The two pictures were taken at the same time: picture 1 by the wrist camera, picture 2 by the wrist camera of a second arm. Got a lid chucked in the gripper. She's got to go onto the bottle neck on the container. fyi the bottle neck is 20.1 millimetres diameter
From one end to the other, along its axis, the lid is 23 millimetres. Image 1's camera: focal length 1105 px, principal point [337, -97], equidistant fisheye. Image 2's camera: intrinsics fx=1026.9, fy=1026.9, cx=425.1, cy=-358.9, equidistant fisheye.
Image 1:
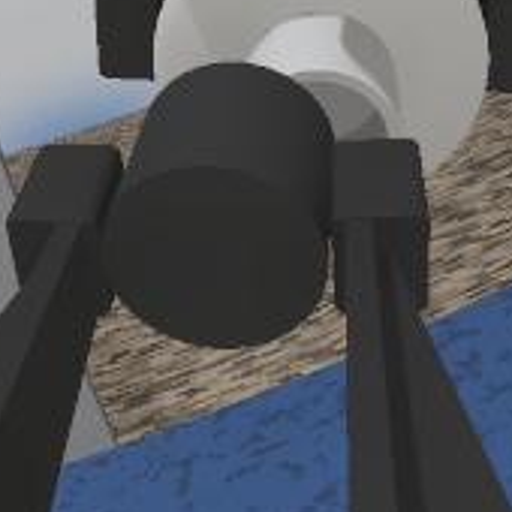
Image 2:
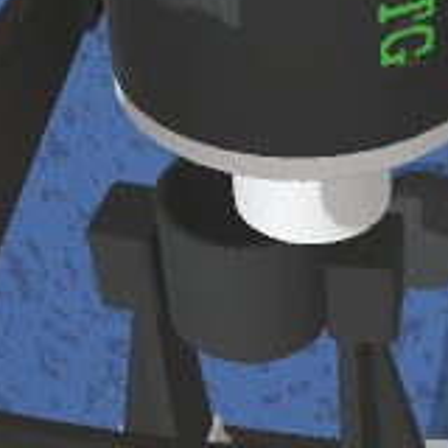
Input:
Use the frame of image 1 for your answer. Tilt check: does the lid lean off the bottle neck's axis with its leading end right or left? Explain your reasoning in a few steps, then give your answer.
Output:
Leading end at [238, 147]
20 mm back along its center line: [216, 245]
If it were straight, that would be at [223, 242]
The difference has a component of 6.2 px left
At about 9.77 px/mm, that's 6.2 / 9.77 = 0.6 mm
Its back end leans asin(0.6 / 20) = 2° that way, so its leading end points right
So: Right
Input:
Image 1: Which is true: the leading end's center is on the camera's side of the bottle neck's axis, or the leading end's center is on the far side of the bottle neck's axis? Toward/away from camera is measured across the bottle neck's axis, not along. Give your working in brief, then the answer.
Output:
Image 1: leading end at [238, 147], bottle neck at [318, 143]
Image 2: leading end at [241, 191], bottle neck at [312, 195]
Let g be the gap along the axis, d the offset away from image 1's camera, and s the offset to the right in image 1
s ≈ -9.4 mm
In image 1 it looks 0.8 mm out along the axis: 0.49 g + 0.87 d + 0.06 s = 0.8
In image 2 it looks -0.8 mm out along the axis: 0.77 g - 0.64 d + 0.05 s = -0.8
Solving: g = 0.6 mm, d = 1.2 mm
So: Far side
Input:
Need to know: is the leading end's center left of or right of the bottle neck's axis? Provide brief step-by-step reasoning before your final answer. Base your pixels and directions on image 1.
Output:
Leading end at [238, 147], bottle neck at [318, 143]
Gap along the axis ≈ 0.6 mm
Pushed straight on, it lands at [238, 145]
Its miss has a component of 79.7 px left
Scale that way ≈ 8.46 px/mm
Offset = 79.7 / 8.46 = 9.4 mm
So: Left
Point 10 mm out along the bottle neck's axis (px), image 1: [317, 187]
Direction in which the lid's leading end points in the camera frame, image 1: [0.03, -0.31, 0.95]
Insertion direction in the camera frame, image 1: [0.00, -0.29, 0.96]
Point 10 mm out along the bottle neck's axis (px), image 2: [315, 249]
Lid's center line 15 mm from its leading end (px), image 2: [246, 268]
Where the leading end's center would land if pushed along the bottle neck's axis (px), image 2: [241, 188]
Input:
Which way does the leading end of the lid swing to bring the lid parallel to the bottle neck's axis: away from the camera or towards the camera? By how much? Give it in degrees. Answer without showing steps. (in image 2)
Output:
1° away
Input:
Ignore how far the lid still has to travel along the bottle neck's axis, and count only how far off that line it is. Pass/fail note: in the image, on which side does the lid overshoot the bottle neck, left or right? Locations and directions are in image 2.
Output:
Left
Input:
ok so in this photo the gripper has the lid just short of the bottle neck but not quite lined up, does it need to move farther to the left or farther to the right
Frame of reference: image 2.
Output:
farther to the right
